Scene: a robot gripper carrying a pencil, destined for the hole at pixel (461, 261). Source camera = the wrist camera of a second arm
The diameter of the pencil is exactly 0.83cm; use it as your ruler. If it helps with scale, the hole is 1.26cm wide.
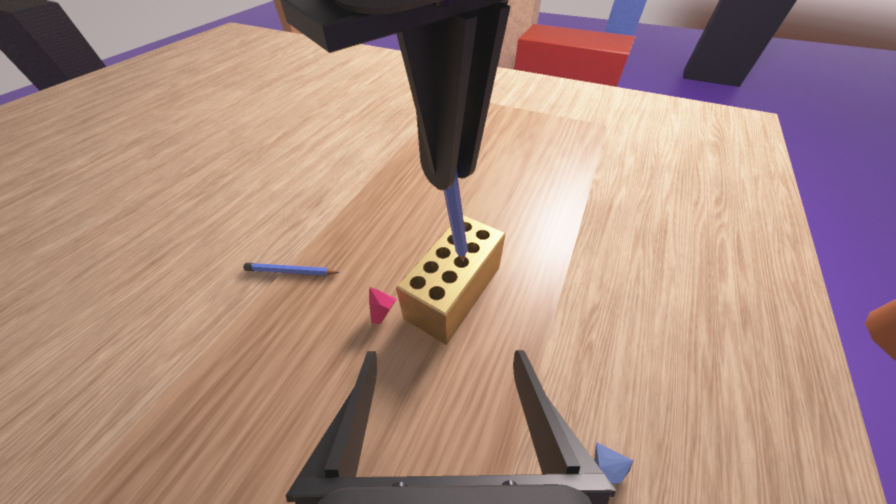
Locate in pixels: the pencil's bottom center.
[463, 260]
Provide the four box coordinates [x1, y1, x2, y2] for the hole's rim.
[453, 255, 469, 268]
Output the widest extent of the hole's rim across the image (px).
16 px
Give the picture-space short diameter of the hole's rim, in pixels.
12 px
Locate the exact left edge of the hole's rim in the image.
[453, 261]
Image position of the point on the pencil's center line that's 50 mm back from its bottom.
[455, 212]
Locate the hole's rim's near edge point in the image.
[461, 268]
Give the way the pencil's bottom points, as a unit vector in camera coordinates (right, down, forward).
[0.14, 0.54, 0.83]
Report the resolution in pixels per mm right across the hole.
1.3
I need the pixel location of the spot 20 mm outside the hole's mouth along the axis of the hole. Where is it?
[462, 245]
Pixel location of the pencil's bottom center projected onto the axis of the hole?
[462, 237]
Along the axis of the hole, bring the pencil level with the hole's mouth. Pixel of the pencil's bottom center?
[462, 284]
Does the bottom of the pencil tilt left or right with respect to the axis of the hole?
Right
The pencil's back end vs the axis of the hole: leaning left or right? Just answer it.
Left
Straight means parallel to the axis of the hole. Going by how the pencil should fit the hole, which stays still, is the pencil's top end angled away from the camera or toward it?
The top end is angled 6.9 degrees toward the camera.
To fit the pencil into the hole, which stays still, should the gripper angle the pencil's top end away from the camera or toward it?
Angle the top end 6.9 degrees away from the camera.
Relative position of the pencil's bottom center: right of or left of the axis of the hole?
Right
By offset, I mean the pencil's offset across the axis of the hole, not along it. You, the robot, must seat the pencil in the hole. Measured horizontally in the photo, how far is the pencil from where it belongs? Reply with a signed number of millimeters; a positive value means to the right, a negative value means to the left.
+1.3 mm
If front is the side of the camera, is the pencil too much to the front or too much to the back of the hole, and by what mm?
Too much to the front, 21.2 mm.
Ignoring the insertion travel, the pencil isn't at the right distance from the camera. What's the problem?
It's too close to the camera.
